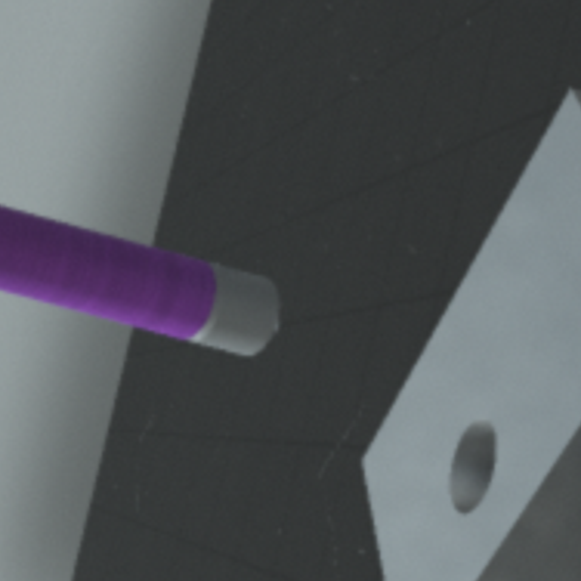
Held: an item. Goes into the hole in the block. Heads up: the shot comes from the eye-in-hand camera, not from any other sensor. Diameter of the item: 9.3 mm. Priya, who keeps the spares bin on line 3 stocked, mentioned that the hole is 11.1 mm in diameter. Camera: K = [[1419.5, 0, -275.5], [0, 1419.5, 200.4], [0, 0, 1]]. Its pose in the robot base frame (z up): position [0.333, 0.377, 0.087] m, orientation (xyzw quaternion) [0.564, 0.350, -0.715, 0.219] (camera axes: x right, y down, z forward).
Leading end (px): (262, 318)
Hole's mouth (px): (472, 465)
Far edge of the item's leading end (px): (245, 315)
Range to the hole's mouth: 18.4 cm
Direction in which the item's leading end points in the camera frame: [0.95, 0.25, 0.18]
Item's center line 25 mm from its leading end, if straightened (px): (49, 262)
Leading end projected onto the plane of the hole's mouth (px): (492, 378)
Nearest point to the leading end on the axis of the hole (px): (241, 403)
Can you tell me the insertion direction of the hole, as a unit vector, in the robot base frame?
[0.00, 0.00, -1.00]
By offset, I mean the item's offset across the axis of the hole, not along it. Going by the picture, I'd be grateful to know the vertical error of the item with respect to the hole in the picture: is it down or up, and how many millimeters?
Up, 10 mm
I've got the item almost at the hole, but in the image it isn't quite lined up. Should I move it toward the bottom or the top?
bottom
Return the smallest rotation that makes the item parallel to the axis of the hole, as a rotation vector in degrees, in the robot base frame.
[13, -11, 0]
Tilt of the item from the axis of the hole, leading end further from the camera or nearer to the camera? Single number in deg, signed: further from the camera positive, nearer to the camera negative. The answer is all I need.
17
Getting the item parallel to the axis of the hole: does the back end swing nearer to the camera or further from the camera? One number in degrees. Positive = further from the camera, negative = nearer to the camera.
17
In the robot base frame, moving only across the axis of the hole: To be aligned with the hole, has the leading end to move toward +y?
No
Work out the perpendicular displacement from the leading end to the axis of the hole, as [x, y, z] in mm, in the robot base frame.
[8.1, -6.1, 0.0]
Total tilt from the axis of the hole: 17°
